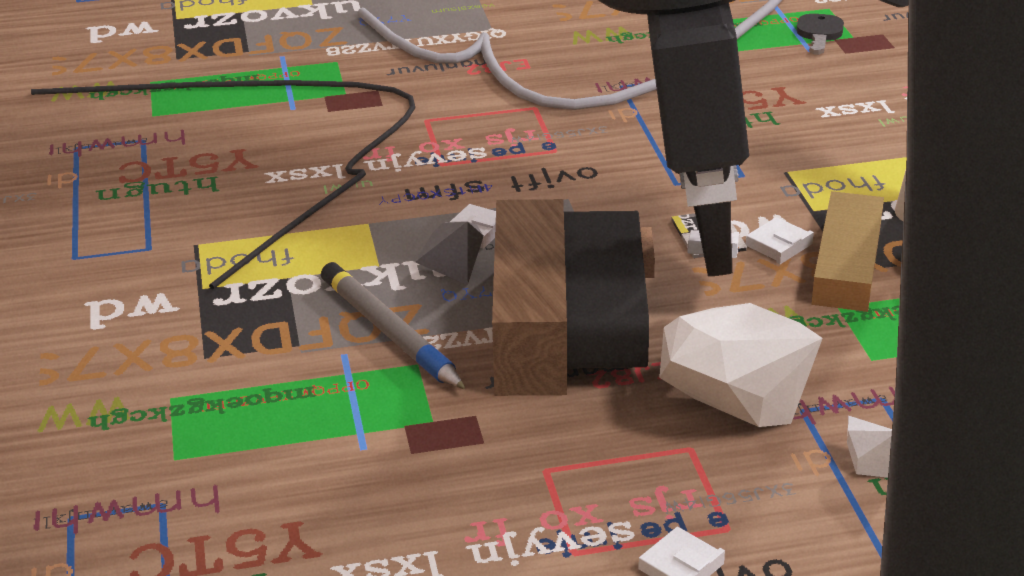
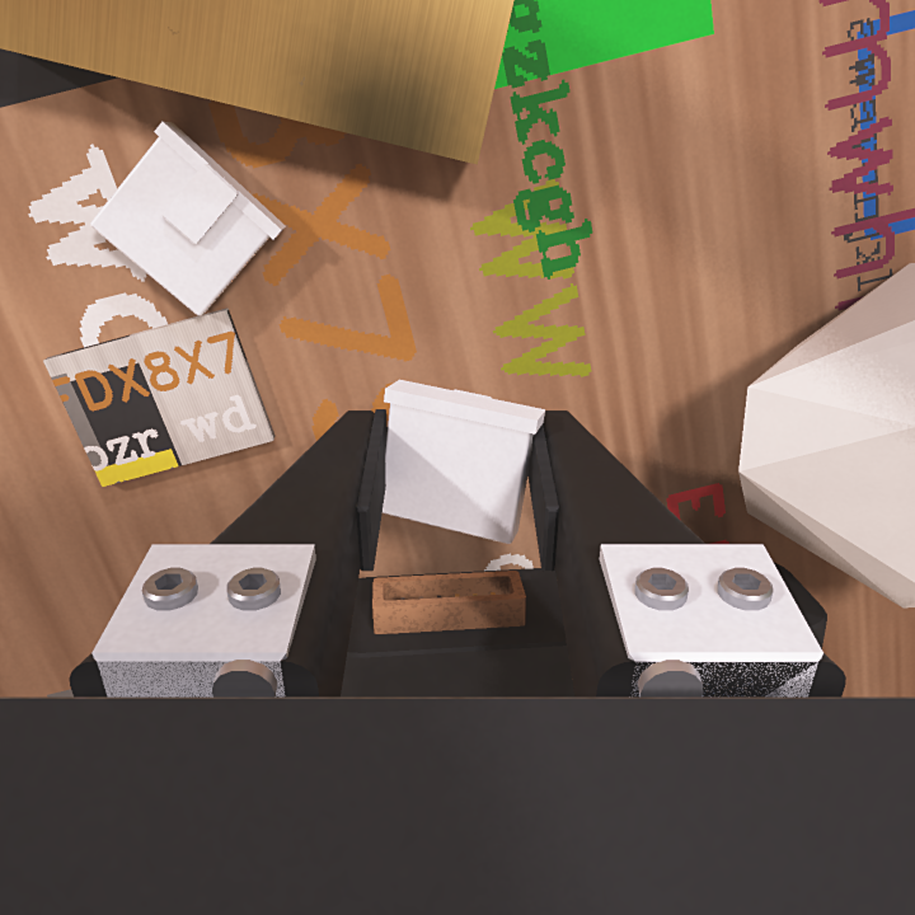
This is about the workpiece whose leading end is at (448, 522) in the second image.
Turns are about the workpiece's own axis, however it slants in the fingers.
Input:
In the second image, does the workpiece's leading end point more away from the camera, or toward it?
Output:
away

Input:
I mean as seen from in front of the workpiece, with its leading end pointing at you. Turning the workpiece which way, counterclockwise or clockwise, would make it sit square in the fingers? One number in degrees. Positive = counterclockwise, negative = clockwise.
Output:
-16
